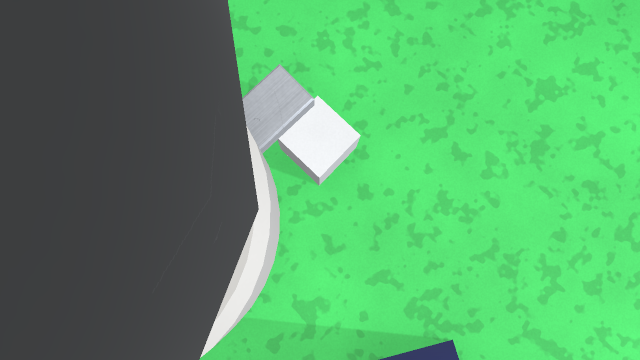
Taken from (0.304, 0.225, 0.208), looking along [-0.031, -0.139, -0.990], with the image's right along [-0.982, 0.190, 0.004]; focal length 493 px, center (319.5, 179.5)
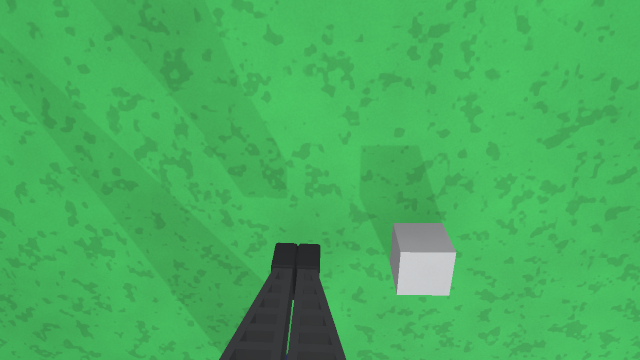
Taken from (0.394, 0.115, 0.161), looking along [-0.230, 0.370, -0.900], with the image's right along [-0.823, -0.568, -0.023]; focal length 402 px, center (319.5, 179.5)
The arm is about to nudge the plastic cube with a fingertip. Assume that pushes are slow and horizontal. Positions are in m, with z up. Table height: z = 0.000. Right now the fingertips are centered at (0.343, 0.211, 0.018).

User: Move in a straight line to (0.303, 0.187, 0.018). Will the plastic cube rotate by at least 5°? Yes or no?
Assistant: No

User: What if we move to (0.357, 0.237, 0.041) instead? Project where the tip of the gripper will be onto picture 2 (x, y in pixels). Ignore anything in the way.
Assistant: (228, 321)

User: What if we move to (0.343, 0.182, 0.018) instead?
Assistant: (337, 212)

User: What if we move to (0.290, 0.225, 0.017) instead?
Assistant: (374, 329)
